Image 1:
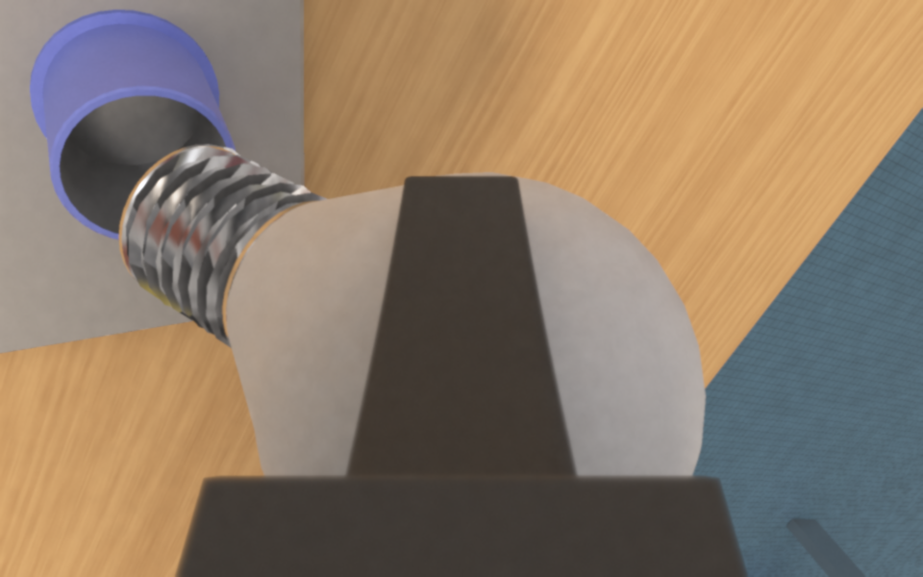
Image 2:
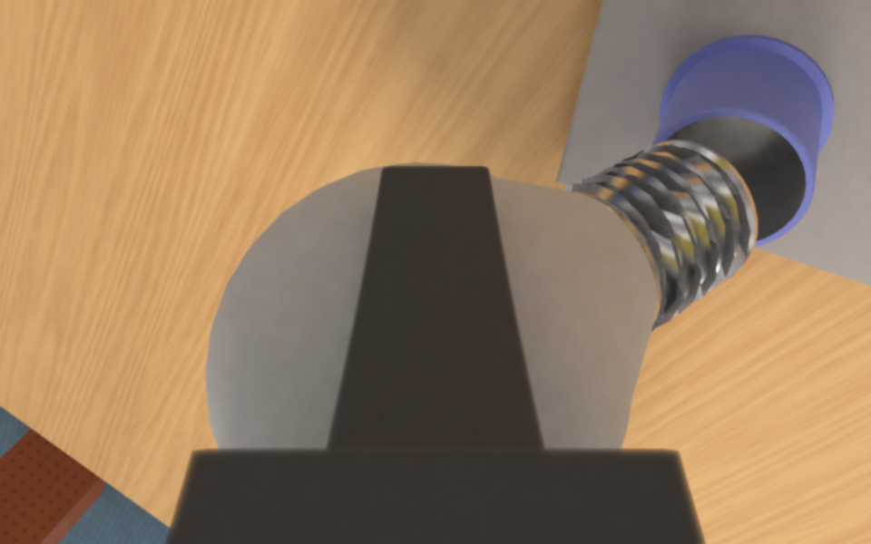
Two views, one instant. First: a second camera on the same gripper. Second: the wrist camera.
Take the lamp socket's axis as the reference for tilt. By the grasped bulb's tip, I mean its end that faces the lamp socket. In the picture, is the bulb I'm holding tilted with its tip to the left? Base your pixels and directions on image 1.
Yes
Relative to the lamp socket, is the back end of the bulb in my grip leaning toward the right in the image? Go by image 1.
Yes
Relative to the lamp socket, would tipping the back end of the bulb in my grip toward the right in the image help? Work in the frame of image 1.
No
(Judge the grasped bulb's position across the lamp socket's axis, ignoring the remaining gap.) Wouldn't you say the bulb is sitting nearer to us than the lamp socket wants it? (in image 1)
No
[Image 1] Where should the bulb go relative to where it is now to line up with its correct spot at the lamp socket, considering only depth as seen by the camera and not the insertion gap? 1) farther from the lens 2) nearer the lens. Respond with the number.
2
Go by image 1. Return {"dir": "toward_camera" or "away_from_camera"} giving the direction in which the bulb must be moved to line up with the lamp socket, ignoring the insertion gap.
{"dir": "toward_camera"}
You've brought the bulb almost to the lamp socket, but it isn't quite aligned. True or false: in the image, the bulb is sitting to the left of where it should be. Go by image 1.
False
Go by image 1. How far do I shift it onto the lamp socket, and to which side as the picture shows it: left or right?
4 mm to the left
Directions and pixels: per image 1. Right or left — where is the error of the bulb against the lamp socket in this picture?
Right
